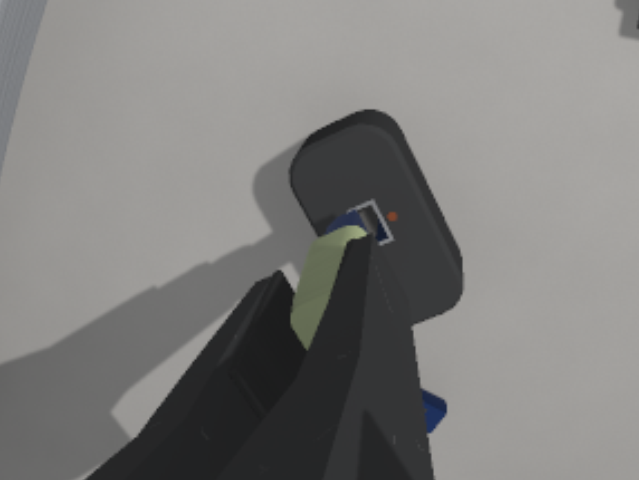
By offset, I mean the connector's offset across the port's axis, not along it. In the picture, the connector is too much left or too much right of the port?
Too much left
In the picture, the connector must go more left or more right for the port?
More right
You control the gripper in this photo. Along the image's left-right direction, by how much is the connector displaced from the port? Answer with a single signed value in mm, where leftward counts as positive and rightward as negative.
+3 mm
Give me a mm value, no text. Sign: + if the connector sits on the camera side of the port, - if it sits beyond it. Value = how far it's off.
1
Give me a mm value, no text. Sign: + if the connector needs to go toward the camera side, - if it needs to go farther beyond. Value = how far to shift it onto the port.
-1
